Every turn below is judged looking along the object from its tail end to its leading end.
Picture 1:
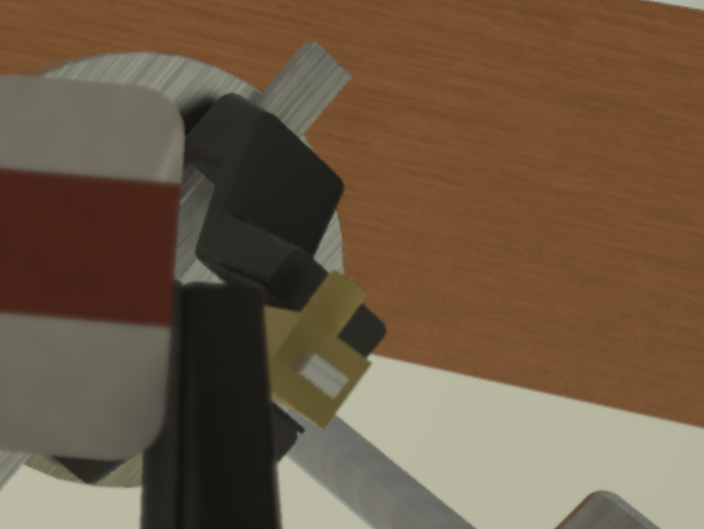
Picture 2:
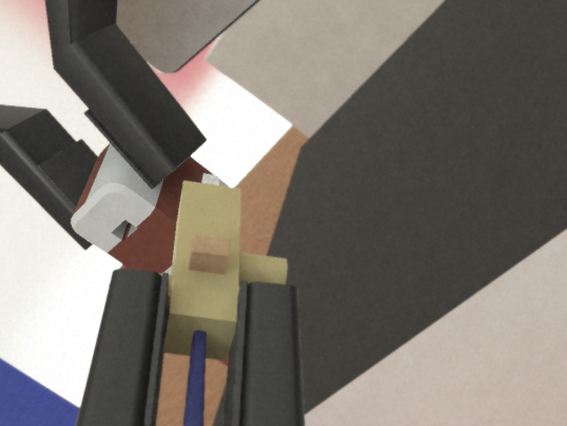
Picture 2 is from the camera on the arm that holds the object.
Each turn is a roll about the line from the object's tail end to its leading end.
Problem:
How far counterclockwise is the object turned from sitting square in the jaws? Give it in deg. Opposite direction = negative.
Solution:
-4
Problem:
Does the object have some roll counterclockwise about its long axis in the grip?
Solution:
No
